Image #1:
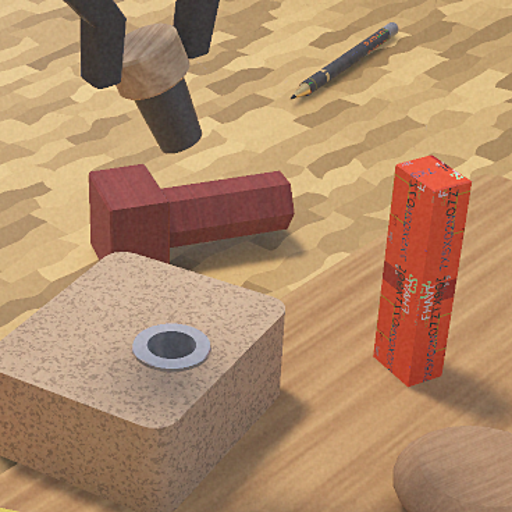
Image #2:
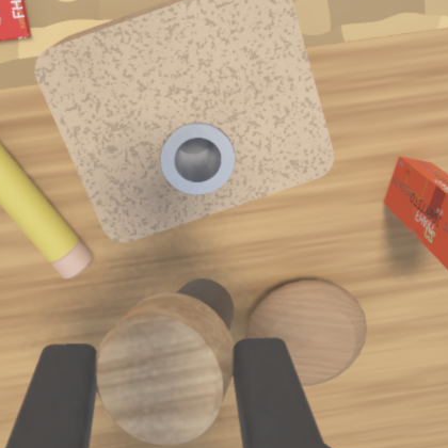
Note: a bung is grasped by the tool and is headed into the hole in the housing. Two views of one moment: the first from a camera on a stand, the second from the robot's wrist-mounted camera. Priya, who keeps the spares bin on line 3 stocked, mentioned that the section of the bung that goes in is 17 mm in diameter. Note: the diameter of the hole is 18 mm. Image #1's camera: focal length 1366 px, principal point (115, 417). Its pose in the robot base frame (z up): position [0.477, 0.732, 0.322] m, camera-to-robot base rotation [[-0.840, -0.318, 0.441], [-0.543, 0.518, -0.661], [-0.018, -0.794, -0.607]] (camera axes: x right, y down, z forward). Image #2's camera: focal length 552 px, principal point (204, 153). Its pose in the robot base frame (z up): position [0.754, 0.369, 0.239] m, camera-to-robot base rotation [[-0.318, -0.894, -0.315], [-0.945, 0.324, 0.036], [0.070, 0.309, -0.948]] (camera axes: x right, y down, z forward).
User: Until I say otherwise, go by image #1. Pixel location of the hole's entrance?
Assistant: (171, 344)

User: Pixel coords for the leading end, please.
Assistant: (181, 140)

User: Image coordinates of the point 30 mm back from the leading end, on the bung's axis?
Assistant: (146, 59)

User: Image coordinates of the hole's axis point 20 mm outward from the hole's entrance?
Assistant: (171, 298)

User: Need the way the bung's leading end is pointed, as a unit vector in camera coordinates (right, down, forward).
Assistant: [0.39, 0.72, 0.58]

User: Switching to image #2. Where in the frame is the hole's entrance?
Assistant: (197, 160)

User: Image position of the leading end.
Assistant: (204, 307)

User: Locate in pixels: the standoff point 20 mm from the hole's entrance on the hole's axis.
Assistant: (201, 179)

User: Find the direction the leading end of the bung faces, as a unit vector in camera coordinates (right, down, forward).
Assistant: [0.24, -0.09, 0.97]

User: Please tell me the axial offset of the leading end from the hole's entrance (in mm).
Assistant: 85 mm

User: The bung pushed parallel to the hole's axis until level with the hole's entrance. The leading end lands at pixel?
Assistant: (189, 180)

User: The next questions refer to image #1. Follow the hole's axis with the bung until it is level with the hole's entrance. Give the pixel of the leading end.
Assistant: (178, 357)

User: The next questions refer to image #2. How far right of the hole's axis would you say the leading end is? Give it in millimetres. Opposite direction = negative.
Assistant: -4

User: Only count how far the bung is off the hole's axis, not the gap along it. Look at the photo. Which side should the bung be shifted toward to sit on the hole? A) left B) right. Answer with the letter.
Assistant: B

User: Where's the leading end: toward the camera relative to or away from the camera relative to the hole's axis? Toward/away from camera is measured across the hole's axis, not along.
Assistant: away

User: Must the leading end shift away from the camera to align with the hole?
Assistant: no

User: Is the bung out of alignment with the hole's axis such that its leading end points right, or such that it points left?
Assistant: right

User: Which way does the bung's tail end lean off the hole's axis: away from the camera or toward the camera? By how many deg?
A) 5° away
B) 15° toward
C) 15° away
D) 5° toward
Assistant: B

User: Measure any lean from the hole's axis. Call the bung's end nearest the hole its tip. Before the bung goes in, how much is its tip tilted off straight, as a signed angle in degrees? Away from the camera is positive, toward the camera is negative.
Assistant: +15°

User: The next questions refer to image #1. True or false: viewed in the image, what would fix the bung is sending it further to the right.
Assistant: False

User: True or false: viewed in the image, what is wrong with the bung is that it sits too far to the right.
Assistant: True

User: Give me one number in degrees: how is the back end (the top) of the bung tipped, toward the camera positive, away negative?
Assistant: +3°
